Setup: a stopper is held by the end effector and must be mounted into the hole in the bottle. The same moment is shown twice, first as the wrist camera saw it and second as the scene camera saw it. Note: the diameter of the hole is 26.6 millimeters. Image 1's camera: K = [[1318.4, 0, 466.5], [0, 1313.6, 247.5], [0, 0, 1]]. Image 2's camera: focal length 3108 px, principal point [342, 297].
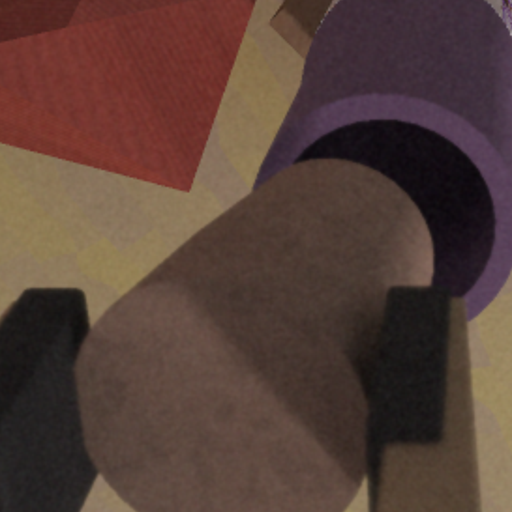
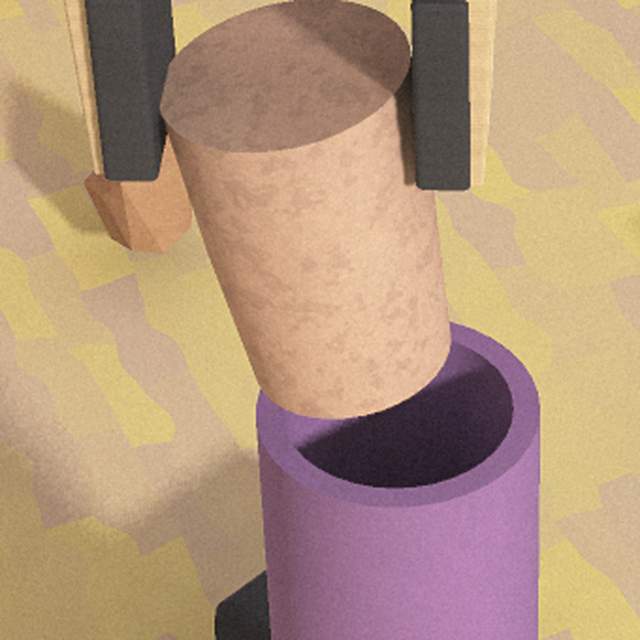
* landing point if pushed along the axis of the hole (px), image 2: [354, 406]
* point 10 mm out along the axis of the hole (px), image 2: [395, 342]
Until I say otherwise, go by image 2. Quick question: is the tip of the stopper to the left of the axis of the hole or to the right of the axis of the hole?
left
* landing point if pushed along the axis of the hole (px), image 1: [344, 225]
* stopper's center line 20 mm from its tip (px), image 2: [318, 213]
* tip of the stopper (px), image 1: [336, 252]
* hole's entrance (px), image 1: [385, 225]
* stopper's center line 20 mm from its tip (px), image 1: [284, 327]
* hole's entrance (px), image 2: [397, 408]
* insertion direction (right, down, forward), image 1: [0.02, -0.38, 0.92]
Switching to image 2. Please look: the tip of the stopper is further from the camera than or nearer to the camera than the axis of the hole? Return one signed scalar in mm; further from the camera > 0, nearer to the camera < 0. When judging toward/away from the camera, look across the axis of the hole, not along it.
1
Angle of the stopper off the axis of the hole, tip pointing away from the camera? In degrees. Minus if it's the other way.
-1.2
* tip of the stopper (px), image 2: [352, 351]
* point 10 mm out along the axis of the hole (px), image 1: [378, 257]
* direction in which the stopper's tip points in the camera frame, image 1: [0.17, -0.37, 0.91]
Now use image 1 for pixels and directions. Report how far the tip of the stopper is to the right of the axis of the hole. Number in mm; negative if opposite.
-5
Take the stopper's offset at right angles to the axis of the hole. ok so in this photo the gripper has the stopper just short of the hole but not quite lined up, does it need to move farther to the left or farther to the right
farther to the right
